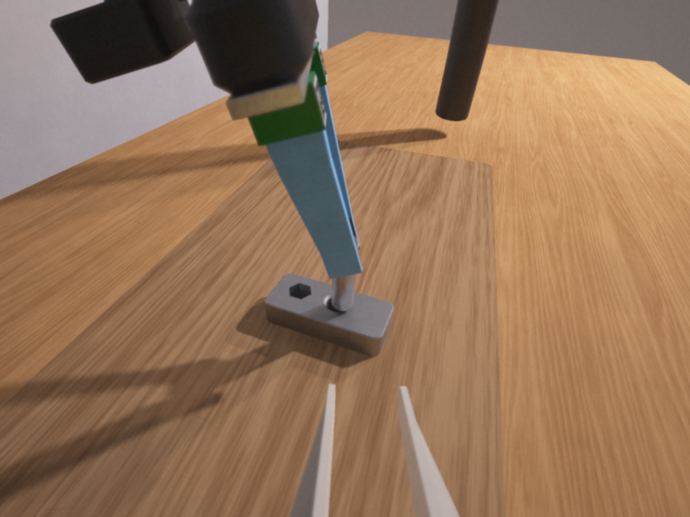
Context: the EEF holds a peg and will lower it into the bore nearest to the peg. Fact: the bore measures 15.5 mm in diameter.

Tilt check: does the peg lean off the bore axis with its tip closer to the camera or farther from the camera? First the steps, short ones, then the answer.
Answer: If it were straight, the peg would be seen about 46° from end-on
It's seen about 34° from end-on
Its back end leans 46 - 34 = 12° closer to the camera, so its tip points farther from the camera
Final answer: Farther
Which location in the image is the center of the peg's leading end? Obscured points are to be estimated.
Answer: (342, 302)
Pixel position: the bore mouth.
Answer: (337, 302)
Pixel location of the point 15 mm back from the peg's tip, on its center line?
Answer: (343, 289)
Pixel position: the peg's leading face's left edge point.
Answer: (332, 301)
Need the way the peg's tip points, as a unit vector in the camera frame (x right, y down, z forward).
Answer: [-0.04, 0.65, 0.76]
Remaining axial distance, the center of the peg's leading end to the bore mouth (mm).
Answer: 3.1 mm
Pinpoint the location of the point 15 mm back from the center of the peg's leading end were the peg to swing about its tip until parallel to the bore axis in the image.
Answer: (343, 285)
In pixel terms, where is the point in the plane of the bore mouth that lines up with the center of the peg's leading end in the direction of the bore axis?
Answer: (342, 305)
